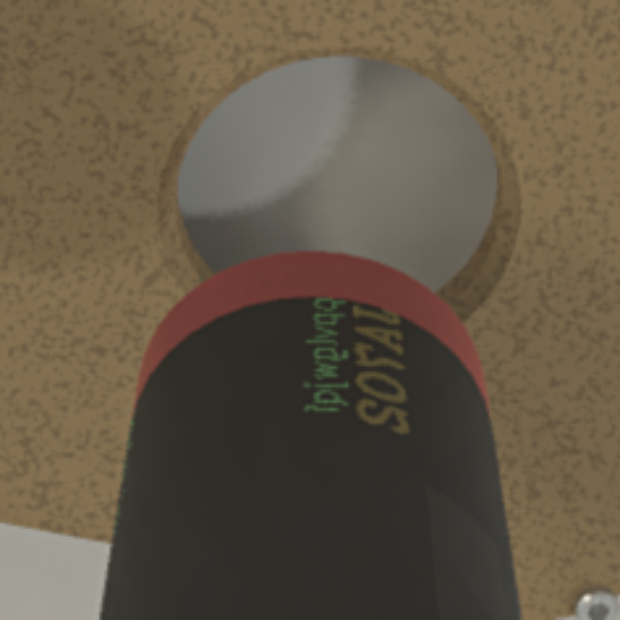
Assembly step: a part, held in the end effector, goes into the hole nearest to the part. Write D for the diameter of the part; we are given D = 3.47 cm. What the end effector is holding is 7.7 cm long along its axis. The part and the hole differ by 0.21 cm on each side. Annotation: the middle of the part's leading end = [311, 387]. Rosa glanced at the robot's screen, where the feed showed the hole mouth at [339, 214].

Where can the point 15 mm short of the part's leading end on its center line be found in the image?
[311, 487]
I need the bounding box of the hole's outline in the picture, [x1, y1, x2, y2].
[175, 64, 503, 353]
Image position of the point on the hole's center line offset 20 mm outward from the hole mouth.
[346, 307]
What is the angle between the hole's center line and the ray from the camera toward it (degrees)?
29
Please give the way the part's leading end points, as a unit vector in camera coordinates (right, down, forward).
[0.00, -0.40, 0.92]
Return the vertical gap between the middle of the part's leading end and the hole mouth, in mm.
31
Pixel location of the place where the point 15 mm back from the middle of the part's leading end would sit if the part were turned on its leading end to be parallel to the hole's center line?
[314, 483]
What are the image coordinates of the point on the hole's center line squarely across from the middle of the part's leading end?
[351, 366]
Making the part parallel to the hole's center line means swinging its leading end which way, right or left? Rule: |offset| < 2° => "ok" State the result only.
ok
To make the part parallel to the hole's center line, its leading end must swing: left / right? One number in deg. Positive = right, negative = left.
-1
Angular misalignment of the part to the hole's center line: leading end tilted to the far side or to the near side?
Near side
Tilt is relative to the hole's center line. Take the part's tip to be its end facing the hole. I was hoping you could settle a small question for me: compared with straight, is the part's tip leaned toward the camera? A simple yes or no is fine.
Yes
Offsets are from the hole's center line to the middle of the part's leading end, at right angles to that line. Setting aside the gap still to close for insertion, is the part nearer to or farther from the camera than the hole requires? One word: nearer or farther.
farther
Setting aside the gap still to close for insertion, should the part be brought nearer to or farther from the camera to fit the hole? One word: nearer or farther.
nearer
